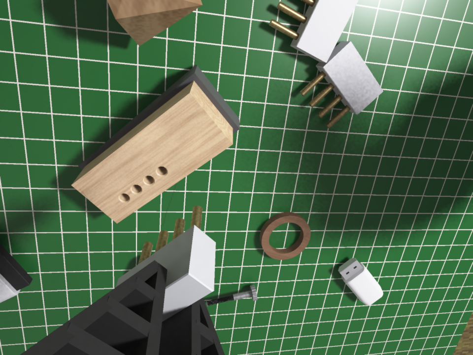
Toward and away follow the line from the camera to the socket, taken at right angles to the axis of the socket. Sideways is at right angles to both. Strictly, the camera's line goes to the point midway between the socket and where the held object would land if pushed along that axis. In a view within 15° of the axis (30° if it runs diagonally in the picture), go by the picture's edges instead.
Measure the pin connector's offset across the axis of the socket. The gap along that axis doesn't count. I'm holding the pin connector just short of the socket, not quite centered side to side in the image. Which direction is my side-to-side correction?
Leftward.
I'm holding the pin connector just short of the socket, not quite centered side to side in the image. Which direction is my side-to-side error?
Rightward.
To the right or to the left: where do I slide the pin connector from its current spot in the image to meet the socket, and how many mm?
To the left, 16 mm
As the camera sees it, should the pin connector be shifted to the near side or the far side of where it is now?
the far side
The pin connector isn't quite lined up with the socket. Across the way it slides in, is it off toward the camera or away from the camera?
toward
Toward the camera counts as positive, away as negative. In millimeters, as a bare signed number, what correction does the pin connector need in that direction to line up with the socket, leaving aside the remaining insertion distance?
-16
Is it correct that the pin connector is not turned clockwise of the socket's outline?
Yes
